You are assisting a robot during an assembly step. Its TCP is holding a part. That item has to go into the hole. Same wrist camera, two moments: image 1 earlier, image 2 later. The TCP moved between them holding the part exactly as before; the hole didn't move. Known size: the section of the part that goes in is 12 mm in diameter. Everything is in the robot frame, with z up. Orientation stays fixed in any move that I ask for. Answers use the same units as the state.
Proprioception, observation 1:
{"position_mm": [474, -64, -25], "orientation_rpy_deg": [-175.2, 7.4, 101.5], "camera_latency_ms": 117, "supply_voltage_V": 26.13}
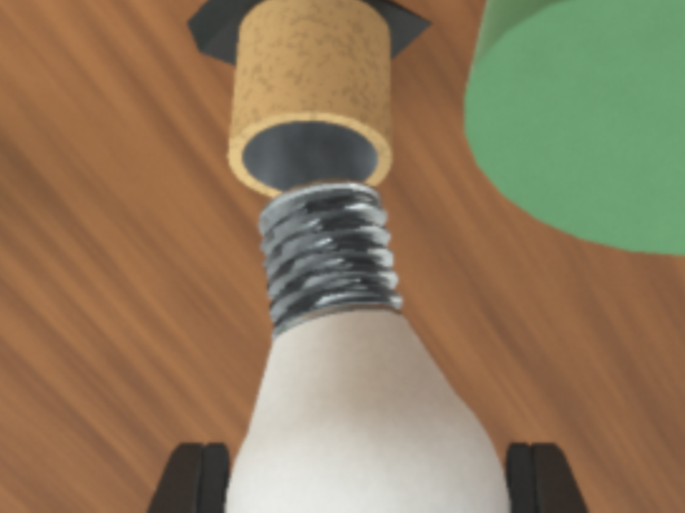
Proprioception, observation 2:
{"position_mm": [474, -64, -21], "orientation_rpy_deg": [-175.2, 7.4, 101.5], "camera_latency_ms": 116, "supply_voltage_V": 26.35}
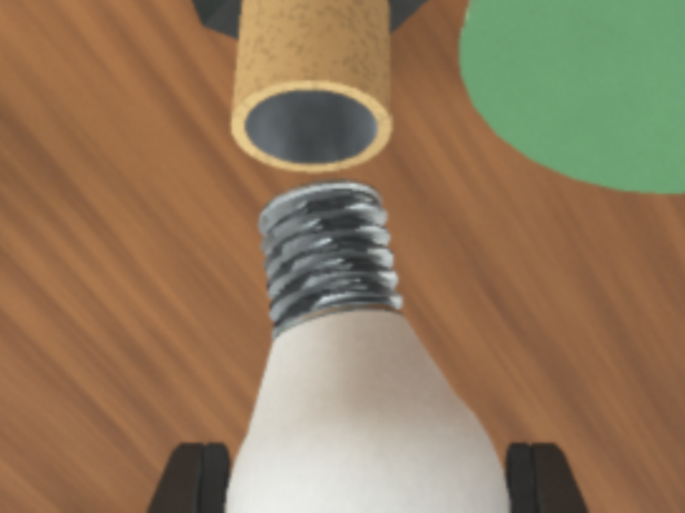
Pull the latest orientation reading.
[-175.2, 7.4, 101.5]
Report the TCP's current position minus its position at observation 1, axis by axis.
[0, 0, 4]
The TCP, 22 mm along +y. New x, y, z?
[474, -42, -21]
